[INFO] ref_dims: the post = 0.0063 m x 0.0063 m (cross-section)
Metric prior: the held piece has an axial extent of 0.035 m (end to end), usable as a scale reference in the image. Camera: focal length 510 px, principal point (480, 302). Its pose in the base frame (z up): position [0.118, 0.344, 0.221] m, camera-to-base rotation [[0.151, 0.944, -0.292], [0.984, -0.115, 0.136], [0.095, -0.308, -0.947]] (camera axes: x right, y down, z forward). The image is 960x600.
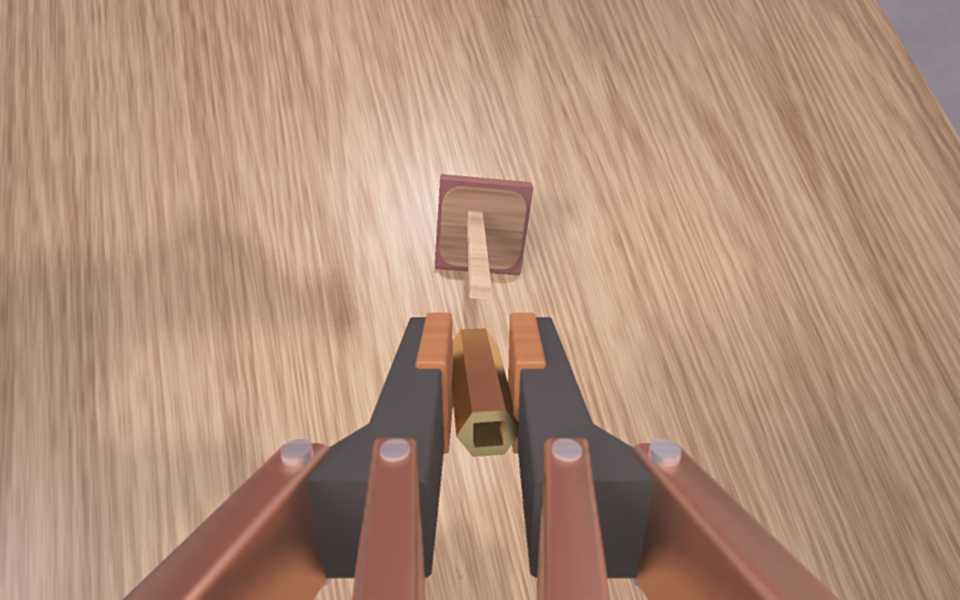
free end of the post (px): (480, 289)
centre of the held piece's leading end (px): (472, 347)
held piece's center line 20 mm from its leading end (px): (481, 391)
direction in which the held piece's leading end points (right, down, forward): [-0.11, -0.44, 0.89]
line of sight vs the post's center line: 27°
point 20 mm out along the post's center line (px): (482, 321)
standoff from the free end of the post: 27.5 mm
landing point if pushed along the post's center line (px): (471, 300)
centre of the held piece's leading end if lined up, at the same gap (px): (483, 335)
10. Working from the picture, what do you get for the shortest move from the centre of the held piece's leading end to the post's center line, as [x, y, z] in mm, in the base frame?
[-2.2, 3.0, 2.8]
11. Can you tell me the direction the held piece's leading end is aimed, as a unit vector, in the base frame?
[-0.69, 0.06, -0.72]
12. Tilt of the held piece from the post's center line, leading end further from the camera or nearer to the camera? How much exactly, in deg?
1° further
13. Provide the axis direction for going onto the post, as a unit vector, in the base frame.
[-0.71, 0.14, -0.69]
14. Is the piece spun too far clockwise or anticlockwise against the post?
anticlockwise
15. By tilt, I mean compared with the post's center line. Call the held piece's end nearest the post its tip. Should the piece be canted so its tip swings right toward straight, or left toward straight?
Right
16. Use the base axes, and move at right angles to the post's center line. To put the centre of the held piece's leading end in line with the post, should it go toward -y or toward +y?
+y
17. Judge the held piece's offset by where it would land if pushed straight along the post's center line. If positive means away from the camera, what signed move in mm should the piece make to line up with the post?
-3.5 mm
